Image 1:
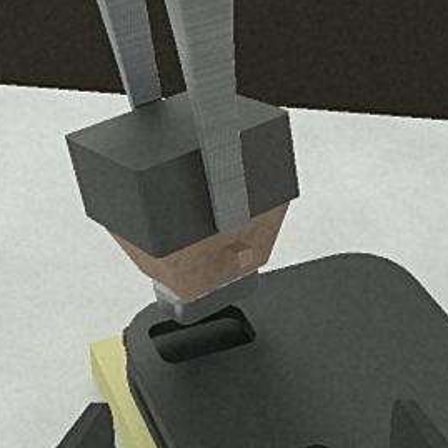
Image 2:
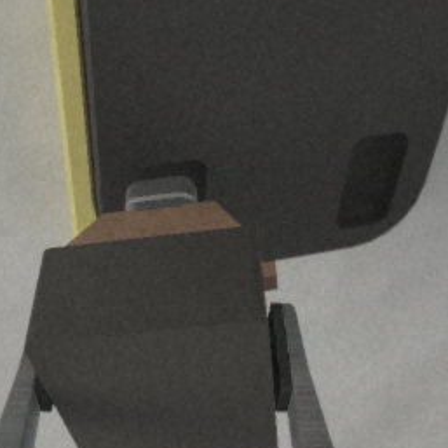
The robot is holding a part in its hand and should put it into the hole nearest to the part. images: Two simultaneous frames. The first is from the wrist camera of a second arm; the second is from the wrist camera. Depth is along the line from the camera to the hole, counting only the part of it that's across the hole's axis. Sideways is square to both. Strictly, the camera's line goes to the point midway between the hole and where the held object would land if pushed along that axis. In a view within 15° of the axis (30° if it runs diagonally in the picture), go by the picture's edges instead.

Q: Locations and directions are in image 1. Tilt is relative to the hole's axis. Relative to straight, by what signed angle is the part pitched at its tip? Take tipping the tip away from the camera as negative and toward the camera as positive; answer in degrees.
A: +12°
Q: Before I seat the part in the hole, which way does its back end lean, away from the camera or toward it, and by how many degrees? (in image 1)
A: Away from the camera, by 12 degrees.
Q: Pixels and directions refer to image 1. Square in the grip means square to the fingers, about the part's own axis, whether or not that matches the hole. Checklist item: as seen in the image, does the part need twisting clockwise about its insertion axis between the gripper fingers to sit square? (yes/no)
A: Yes
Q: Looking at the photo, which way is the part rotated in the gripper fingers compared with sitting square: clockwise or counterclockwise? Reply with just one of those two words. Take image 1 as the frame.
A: counterclockwise
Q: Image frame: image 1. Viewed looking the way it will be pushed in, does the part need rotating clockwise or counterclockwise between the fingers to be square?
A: clockwise
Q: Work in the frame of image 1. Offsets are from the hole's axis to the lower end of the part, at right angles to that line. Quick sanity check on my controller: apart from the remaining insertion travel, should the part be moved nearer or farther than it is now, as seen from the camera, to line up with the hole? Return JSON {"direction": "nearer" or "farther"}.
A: {"direction": "nearer"}
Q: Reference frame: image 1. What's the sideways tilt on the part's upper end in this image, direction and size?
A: Left, 12°
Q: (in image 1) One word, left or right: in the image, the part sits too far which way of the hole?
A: right
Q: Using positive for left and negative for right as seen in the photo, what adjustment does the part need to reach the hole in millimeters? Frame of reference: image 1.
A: +2 mm
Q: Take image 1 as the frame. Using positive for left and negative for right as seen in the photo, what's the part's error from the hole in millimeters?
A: -2 mm
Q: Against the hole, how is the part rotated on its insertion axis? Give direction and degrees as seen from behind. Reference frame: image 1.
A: Anticlockwise 11°
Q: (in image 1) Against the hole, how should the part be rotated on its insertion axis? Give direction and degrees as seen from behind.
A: Clockwise 11°
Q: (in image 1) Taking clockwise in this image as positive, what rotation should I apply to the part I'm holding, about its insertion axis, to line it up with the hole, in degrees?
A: +11°
